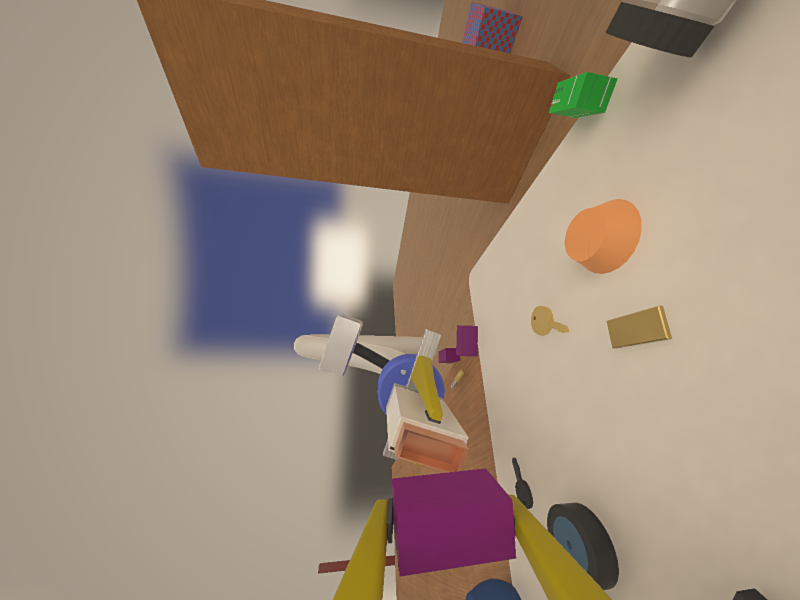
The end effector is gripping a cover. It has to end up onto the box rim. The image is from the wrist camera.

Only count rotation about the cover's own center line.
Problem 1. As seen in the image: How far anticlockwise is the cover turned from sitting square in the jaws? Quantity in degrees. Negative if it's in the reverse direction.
0.4

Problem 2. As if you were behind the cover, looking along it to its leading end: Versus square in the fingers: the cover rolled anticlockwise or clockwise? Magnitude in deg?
0.4° anticlockwise
